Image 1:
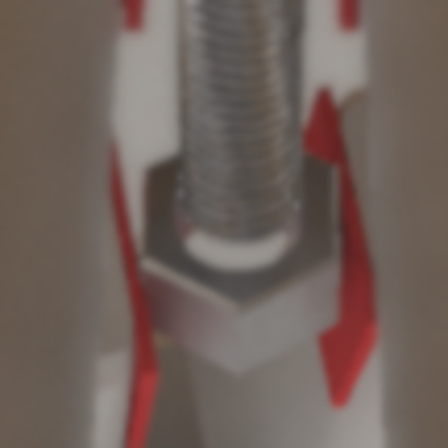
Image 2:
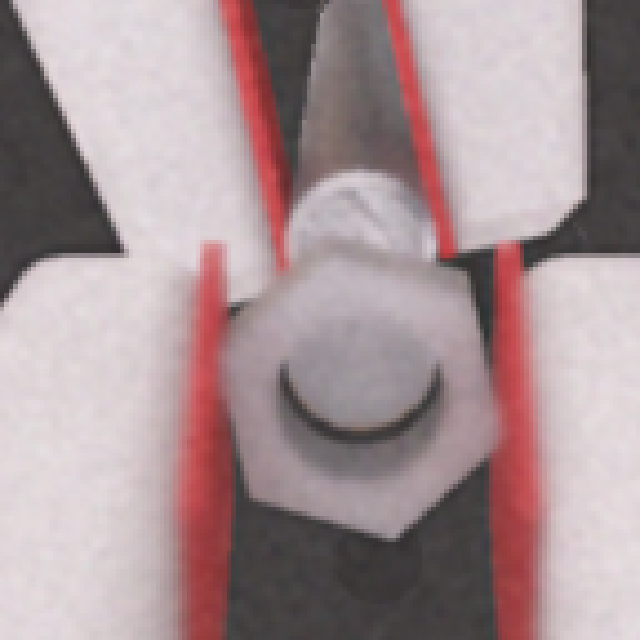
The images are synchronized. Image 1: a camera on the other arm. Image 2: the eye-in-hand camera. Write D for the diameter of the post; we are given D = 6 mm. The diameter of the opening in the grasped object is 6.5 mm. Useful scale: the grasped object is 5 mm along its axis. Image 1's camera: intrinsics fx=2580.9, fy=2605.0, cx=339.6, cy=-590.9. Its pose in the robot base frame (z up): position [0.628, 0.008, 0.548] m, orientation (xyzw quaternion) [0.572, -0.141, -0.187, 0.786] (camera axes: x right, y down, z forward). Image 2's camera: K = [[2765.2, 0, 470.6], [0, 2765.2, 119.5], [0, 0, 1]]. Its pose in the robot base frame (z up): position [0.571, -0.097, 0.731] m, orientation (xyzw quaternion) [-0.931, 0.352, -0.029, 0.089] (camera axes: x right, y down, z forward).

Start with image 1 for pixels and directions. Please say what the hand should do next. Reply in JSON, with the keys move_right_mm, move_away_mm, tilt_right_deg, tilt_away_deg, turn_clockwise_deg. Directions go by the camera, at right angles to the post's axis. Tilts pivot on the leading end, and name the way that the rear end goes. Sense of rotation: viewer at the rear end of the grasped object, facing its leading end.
{"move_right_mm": 0.0, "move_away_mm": -0.1, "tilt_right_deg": 0, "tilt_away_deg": 0, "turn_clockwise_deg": 0}
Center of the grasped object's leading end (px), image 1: [239, 210]
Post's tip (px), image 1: [240, 198]
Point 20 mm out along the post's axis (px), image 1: [238, 433]
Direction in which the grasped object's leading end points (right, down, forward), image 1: [0.03, -0.80, -0.60]
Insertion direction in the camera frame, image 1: [0.03, -0.80, -0.60]
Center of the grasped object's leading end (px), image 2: [360, 366]
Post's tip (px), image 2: [360, 358]
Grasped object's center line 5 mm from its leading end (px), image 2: [360, 397]
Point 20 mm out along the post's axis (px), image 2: [360, 501]
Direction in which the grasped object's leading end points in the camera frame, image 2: [-0.04, -0.14, 0.99]
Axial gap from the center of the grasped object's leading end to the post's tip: 1 mm
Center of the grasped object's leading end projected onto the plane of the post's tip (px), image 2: [360, 360]
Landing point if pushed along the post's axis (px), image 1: [239, 197]
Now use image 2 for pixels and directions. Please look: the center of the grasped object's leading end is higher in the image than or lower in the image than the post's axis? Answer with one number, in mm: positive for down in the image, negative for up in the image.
0
